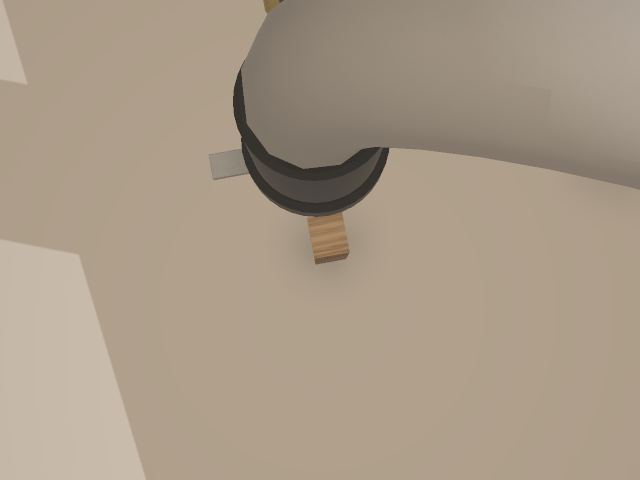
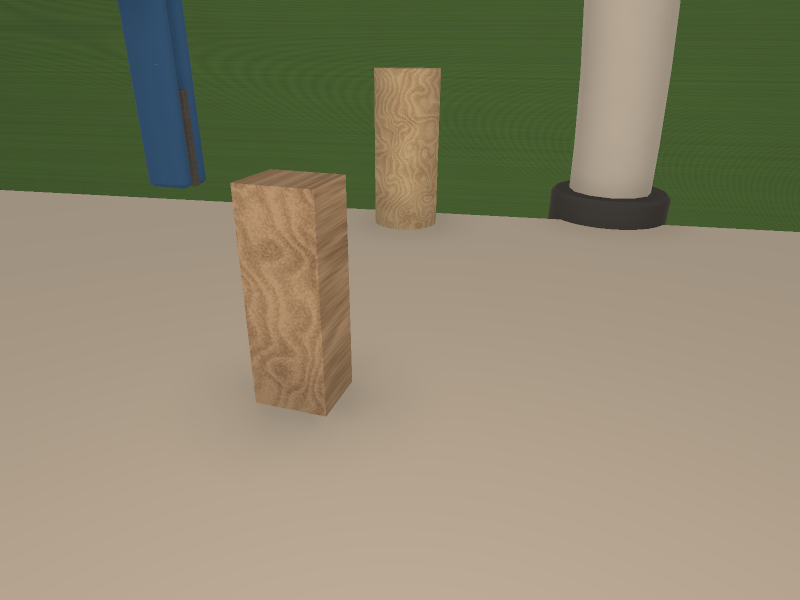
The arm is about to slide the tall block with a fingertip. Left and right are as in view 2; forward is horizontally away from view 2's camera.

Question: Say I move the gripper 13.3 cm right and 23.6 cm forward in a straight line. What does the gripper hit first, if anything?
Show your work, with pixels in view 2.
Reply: Path of the gripper's tip: (178, 184) to (479, 118)
Height above the table: 7.4 cm to 7.4 cm
Nothing is in the way.
Answer: Nothing
